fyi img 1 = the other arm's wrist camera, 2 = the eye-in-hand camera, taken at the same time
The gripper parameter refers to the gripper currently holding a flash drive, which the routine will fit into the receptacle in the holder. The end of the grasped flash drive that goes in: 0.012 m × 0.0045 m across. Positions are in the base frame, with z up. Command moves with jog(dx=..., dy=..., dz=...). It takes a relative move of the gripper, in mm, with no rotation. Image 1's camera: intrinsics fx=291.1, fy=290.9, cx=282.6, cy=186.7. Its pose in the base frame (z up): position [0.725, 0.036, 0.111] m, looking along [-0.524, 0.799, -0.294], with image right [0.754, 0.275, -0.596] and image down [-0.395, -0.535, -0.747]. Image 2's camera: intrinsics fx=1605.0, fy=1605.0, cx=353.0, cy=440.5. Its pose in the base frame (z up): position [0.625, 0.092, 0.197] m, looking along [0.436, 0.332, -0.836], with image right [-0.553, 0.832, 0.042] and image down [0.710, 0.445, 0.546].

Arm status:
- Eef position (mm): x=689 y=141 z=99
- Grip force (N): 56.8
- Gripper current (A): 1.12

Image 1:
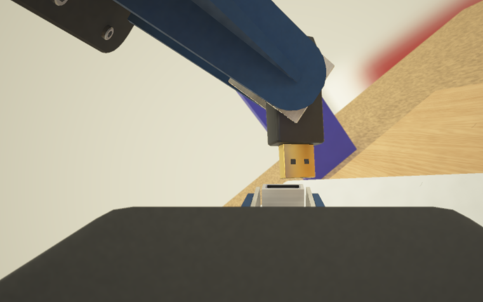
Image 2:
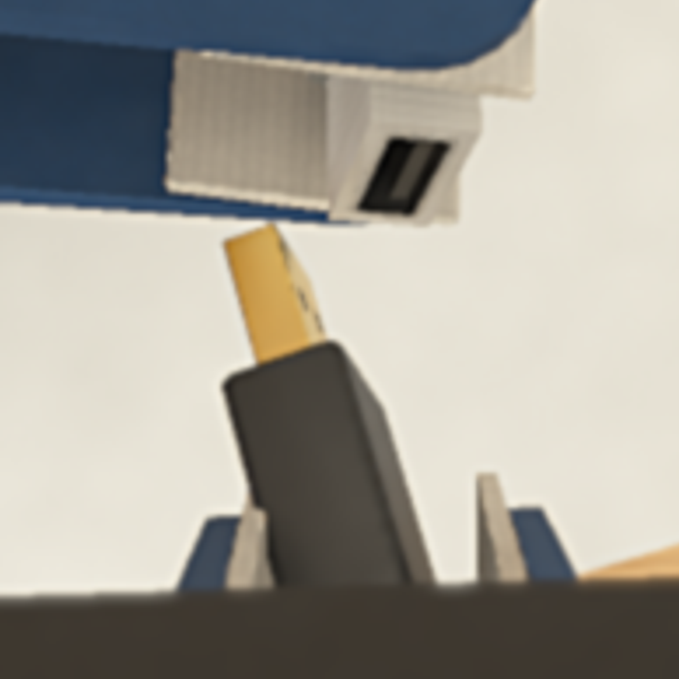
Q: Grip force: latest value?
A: 56.8 N

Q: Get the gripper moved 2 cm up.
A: jog(dx=0, dy=0, dz=20)
